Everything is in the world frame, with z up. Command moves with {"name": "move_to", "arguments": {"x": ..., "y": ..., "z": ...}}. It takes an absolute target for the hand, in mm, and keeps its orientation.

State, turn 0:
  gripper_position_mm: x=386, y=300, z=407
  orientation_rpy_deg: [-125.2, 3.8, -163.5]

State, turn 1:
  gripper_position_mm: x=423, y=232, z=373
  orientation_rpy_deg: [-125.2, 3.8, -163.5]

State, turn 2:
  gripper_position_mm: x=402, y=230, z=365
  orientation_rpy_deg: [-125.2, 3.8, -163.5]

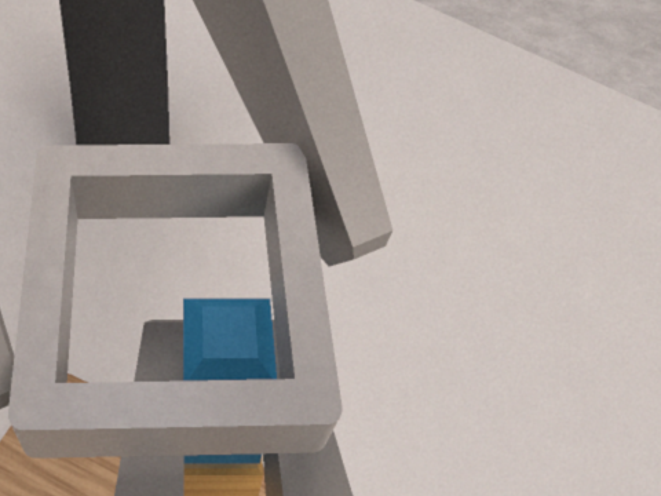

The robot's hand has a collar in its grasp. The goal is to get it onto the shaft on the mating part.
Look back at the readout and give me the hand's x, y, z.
x=402, y=230, z=365
